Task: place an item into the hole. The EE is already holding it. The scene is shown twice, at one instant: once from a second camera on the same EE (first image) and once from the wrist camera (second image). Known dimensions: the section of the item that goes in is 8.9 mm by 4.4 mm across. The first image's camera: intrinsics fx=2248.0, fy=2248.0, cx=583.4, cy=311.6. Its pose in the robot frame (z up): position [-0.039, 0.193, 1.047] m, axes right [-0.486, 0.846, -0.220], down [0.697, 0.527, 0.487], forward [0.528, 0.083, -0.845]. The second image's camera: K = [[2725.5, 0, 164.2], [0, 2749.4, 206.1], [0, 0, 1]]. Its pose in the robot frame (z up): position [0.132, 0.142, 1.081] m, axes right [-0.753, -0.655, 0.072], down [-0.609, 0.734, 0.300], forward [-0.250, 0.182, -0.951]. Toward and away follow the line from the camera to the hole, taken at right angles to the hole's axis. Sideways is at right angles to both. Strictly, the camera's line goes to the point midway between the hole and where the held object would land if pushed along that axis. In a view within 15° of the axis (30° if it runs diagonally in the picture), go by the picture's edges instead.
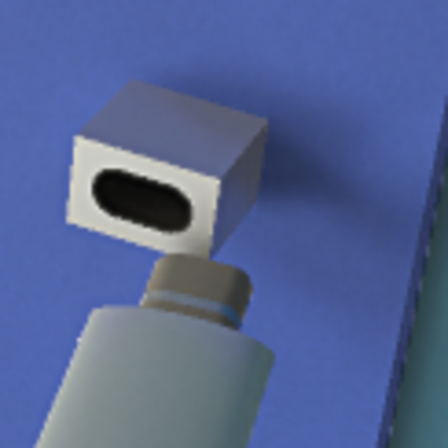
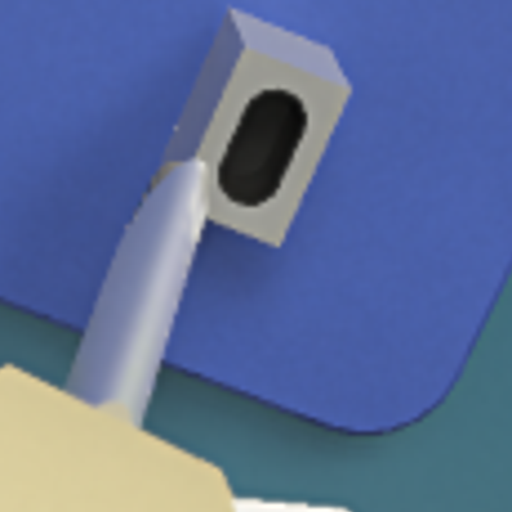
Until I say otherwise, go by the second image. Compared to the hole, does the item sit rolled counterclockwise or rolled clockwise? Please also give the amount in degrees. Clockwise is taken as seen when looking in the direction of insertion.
2.0 degrees clockwise

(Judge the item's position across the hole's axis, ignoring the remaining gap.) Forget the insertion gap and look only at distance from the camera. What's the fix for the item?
Move it toward the camera.

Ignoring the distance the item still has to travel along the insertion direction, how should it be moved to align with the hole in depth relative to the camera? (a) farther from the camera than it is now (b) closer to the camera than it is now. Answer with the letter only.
b

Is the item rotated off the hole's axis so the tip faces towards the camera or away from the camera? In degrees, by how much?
1.0 degrees towards

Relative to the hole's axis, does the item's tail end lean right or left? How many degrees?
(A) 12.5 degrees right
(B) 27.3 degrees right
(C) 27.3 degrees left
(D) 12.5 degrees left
D

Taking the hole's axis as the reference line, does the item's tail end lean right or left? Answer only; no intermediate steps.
Left

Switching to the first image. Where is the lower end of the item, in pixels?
[204, 276]

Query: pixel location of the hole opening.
[142, 201]

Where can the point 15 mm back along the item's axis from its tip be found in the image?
[163, 390]

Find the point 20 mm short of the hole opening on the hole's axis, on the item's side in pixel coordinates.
[46, 311]

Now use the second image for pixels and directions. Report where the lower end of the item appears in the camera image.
[168, 210]

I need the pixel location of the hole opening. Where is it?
[262, 147]

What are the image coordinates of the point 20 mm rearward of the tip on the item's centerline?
[130, 319]

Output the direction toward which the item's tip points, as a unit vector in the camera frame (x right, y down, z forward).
[0.13, -0.37, 0.92]

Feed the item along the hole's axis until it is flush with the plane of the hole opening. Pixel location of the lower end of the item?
[166, 205]

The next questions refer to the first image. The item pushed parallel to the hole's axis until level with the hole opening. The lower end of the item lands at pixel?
[209, 270]

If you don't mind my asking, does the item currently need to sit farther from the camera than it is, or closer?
closer
